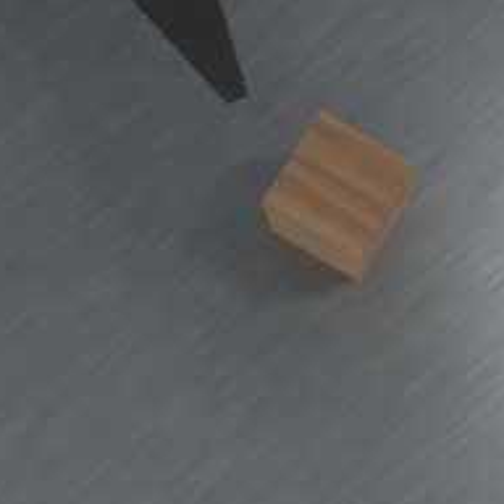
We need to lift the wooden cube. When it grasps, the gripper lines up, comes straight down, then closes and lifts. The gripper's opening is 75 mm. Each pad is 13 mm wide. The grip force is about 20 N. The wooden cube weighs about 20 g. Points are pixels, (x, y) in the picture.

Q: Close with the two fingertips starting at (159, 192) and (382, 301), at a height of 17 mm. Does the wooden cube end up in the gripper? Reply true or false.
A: false
